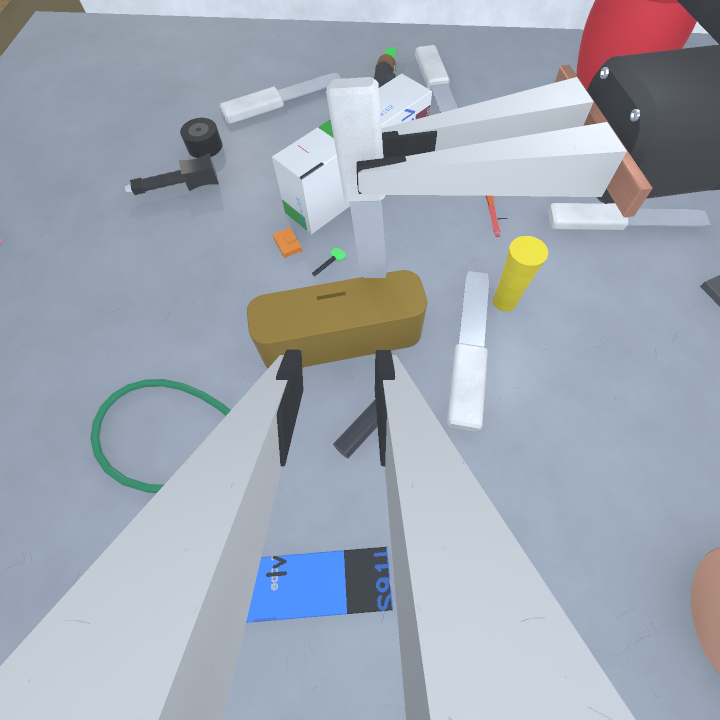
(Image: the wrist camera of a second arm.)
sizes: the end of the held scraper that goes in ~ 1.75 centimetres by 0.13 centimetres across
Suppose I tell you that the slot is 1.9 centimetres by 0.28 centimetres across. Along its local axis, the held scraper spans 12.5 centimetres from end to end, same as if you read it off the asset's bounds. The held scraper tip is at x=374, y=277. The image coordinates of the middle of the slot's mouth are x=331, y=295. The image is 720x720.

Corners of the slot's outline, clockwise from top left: x=316, y=296, x=345, y=291, x=345, y=294, x=317, y=300
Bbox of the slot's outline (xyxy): [316, 291, 345, 300]
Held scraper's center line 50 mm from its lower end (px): x=367, y=219
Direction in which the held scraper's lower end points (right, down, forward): [0.10, 0.51, 0.85]
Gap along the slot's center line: 0.8 mm
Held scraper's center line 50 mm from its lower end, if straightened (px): x=374, y=223
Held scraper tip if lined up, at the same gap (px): x=331, y=295
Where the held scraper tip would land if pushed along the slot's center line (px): x=374, y=278
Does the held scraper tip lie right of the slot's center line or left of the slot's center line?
Right
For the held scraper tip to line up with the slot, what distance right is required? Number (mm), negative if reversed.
-29.2
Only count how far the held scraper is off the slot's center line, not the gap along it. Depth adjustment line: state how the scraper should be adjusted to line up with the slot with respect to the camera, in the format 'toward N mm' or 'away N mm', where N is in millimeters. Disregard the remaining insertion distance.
toward 11.7 mm
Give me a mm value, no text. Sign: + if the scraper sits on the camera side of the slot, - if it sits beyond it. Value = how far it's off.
-11.7
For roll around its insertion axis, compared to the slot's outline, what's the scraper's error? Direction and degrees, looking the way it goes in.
Clockwise 16°
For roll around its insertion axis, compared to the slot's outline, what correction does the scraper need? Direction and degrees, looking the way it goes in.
Counterclockwise 16°
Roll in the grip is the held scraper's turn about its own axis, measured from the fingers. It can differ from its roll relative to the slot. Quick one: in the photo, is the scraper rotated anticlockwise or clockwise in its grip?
It's rotated clockwise in its grip.
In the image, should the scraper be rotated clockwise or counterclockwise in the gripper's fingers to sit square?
counterclockwise
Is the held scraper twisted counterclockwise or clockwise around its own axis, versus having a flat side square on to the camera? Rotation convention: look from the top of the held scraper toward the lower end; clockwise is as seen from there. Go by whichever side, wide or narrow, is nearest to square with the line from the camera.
Clockwise
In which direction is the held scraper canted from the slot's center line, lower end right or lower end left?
Right
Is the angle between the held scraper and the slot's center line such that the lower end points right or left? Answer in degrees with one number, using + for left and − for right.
-4
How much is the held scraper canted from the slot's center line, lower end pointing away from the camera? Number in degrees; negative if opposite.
-5
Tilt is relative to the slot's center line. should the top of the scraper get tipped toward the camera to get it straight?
yes
